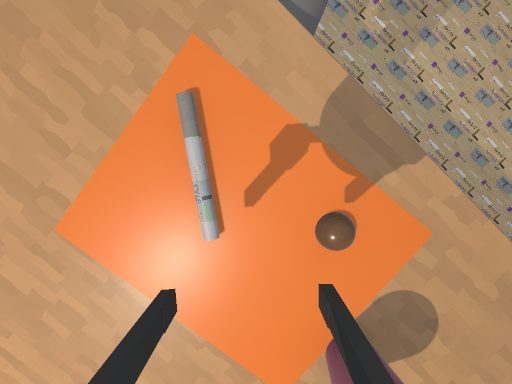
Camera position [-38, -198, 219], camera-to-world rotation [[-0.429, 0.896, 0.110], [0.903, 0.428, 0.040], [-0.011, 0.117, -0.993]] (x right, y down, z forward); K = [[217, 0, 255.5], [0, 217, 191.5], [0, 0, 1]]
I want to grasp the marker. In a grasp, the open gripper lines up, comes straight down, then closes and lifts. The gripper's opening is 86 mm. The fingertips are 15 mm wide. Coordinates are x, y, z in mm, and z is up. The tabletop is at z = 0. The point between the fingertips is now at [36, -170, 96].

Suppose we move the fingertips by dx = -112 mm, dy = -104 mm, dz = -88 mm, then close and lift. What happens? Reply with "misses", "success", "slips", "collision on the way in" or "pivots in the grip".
success

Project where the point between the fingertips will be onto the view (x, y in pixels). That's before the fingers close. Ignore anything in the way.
[202, 94]

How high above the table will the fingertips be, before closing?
8 mm

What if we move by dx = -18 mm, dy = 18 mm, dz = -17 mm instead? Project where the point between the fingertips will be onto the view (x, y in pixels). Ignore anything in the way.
[283, 270]

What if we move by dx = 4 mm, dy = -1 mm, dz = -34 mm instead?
[245, 274]

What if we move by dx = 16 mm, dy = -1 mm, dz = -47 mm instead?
[240, 279]

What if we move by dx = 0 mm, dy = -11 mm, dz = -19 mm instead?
[234, 274]
